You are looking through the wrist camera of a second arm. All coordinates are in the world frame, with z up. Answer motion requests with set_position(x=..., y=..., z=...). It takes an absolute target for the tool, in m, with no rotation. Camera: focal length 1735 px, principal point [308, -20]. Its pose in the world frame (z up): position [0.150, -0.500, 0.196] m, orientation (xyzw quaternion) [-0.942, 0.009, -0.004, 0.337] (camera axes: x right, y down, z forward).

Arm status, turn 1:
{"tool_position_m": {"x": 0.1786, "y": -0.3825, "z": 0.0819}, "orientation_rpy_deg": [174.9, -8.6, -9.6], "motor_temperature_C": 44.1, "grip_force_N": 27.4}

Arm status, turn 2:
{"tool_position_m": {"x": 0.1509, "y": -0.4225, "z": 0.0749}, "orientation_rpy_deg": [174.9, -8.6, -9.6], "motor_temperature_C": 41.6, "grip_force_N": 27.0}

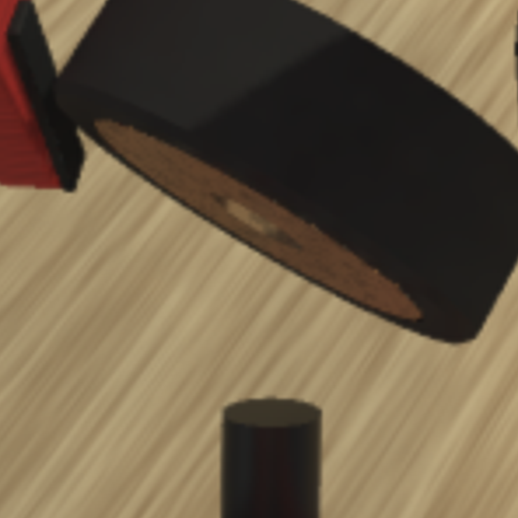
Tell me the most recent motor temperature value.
41.6 C
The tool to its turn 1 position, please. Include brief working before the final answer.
Now at {"x": 0.1509, "y": -0.4225, "z": 0.0749}
Move by {"x": 0.0277, "y": 0.0400, "z": 0.0070}
x: 0.1509 + 0.0277 = 0.1786
y: -0.4225 + 0.0400 = -0.3825
z: 0.0749 + 0.0070 = 0.0819
=> set_position(x=0.1786, y=-0.3825, z=0.0819)
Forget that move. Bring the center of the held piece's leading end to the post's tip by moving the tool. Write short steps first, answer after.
Now at {"x": 0.1509, "y": -0.4225, "z": 0.0749}
Move by {"x": 0.0010, "y": -0.0117, "z": -0.0100}
x: 0.1509 + 0.0010 = 0.1519
y: -0.4225 - 0.0117 = -0.4342
z: 0.0749 - 0.0100 = 0.0649
=> set_position(x=0.1519, y=-0.4342, z=0.0649)
